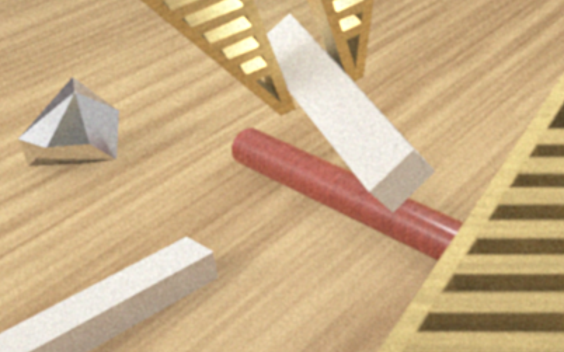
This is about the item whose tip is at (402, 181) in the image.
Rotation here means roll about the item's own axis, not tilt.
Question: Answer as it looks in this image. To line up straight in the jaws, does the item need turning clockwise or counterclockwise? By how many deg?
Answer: 22 degrees clockwise
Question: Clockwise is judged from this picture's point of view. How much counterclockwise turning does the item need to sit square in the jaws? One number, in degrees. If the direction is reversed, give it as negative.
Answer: -22
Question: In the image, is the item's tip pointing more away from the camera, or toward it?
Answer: Toward
